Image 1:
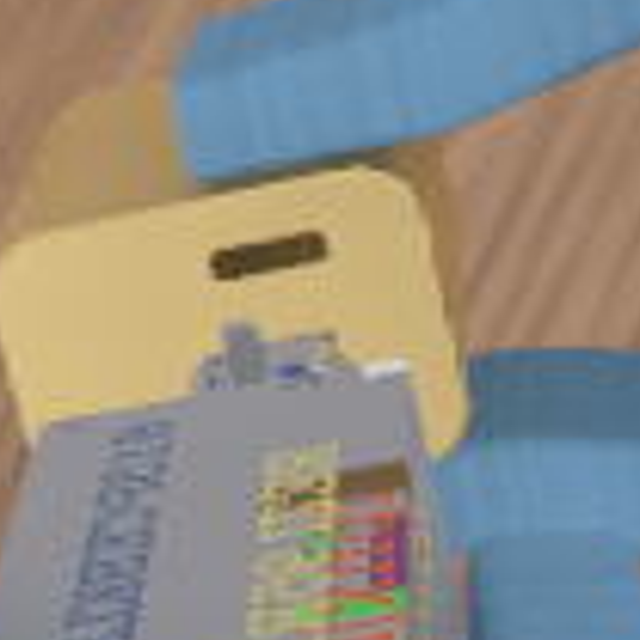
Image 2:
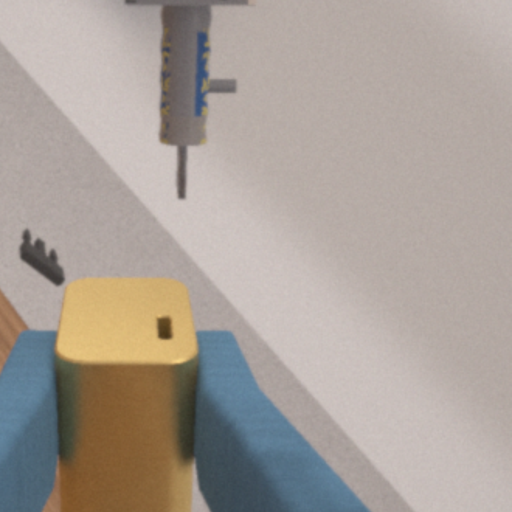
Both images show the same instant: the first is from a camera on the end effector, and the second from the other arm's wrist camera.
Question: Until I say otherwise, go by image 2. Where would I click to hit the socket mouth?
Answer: (164, 326)
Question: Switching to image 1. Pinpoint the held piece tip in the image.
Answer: (279, 348)
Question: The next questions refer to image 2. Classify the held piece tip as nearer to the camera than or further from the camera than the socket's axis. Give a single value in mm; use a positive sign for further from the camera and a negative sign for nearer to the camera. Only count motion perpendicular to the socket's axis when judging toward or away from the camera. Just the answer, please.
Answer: -2
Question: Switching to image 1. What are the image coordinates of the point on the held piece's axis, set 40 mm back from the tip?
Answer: (251, 591)
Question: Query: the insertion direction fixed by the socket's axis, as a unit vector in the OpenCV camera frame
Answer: [0.07, -0.27, 0.96]
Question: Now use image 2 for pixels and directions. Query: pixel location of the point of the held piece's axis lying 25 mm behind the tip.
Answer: (185, 45)
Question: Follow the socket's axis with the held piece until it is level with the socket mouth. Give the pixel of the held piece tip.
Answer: (177, 333)
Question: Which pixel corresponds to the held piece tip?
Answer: (181, 192)
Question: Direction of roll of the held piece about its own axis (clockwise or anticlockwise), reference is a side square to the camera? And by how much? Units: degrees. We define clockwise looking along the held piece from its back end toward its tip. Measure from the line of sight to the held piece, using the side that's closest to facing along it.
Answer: Anticlockwise, 3°
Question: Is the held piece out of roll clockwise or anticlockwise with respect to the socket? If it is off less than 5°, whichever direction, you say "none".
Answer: none
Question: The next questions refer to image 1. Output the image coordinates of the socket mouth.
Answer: (268, 258)
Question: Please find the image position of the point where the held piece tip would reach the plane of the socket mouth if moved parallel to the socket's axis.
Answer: (293, 225)
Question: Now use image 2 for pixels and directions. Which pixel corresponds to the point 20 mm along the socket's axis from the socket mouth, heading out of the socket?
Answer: (166, 228)
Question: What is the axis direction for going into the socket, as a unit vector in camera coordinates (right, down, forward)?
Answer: [0.00, 0.93, 0.36]
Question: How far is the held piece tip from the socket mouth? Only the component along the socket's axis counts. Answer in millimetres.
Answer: 28 mm
